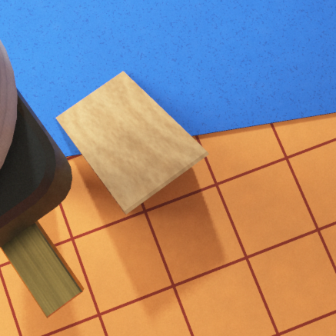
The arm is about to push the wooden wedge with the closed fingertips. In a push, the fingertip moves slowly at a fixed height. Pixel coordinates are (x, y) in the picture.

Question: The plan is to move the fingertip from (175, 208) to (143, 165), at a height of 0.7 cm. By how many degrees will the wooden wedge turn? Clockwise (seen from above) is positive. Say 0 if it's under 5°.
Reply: 0
